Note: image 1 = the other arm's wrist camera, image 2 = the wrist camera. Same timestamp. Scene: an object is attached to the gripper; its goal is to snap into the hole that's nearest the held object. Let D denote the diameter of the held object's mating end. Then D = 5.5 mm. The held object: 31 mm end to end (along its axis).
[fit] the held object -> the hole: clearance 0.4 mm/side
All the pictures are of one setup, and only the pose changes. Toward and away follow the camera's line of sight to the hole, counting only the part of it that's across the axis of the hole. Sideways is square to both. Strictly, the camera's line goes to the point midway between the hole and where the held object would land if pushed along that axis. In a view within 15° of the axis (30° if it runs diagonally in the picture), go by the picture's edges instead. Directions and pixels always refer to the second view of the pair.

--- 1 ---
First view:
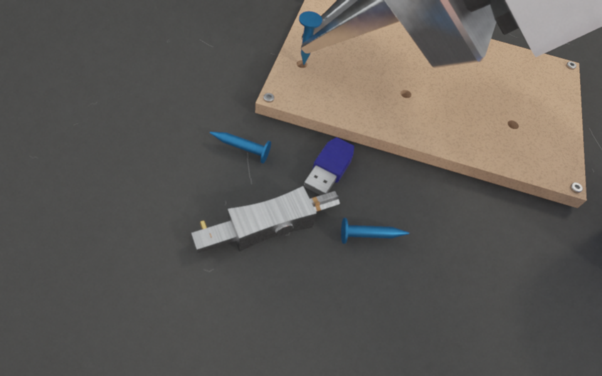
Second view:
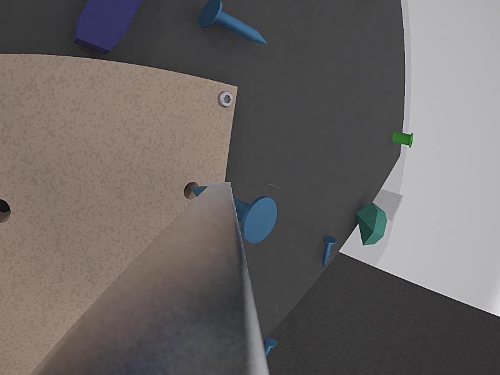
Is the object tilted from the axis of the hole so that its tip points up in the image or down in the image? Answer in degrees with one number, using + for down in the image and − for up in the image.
0
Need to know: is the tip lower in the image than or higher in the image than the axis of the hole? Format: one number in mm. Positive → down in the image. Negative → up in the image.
-0.8
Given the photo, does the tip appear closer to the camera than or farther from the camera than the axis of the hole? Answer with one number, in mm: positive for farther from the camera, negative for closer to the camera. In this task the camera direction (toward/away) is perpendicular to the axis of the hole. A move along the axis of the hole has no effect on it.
-2.0
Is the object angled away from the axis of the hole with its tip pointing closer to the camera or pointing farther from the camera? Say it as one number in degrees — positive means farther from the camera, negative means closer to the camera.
0
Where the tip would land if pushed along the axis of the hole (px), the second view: x=188, y=186

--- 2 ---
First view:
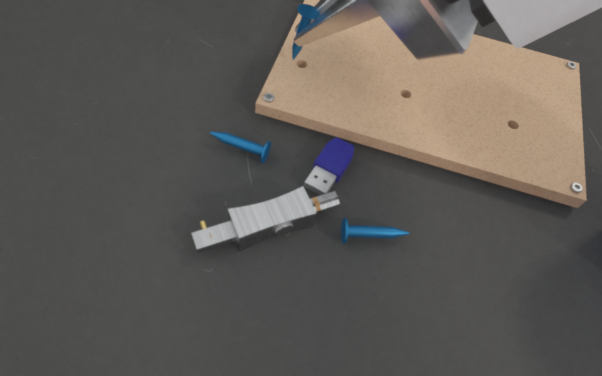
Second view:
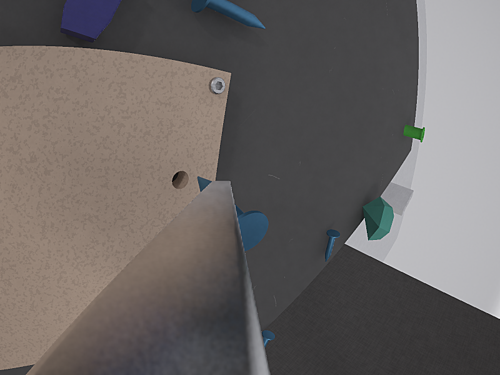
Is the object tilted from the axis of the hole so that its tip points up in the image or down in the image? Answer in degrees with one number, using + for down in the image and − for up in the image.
-11
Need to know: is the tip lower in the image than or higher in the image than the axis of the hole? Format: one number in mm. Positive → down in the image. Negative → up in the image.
-3.8
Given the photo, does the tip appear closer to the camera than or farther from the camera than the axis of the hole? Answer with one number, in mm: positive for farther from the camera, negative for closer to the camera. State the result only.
3.7
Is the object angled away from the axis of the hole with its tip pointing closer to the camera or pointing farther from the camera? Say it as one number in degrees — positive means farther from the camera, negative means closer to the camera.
3
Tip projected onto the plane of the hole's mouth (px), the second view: x=193, y=175

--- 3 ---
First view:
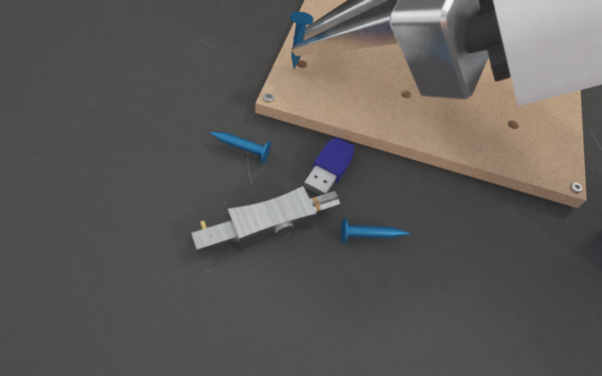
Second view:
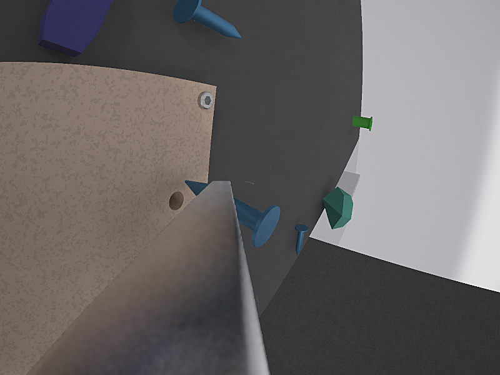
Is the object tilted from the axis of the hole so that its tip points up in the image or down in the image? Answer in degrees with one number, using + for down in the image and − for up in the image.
-9
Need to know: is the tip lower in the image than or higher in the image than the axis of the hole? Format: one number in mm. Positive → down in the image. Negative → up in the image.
-6.9
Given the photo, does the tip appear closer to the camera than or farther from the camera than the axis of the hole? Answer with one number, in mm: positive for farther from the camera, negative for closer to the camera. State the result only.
0.1
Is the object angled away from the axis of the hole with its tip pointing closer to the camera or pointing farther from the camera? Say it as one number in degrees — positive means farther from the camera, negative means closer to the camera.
-4
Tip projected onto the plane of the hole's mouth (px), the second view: x=184, y=180

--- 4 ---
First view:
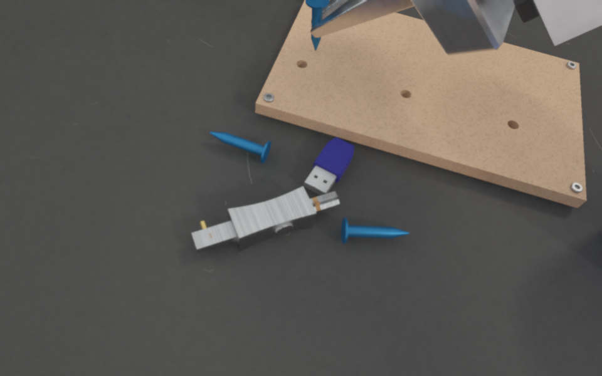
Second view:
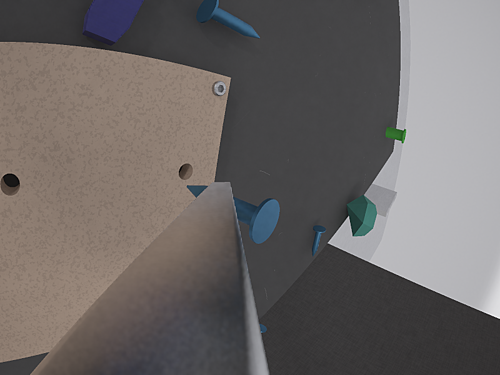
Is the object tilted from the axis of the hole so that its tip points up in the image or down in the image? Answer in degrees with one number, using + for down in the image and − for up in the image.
3
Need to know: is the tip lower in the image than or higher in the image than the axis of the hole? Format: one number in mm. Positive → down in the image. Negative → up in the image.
4.2
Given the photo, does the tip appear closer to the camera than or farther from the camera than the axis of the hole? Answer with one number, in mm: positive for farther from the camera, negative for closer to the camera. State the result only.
-4.8
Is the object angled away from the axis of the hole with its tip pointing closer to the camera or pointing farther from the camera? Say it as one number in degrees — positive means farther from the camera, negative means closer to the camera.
-5
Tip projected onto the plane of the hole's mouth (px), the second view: x=171, y=177
